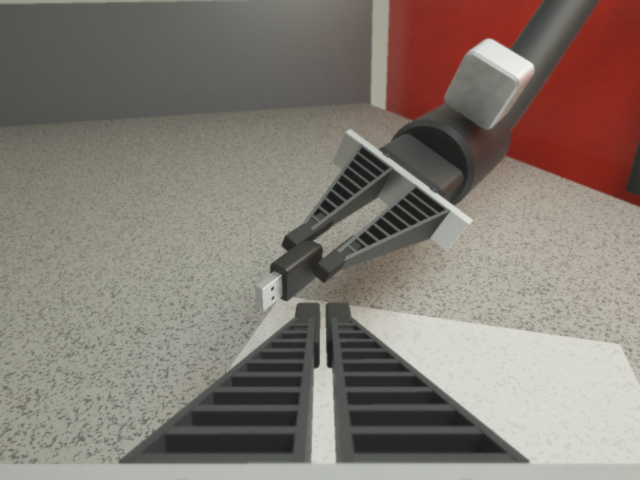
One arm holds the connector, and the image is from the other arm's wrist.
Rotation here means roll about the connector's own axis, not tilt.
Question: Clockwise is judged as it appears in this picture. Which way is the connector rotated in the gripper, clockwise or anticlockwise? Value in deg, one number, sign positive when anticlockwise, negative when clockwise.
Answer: 19.4
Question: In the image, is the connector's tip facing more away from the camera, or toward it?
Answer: Toward
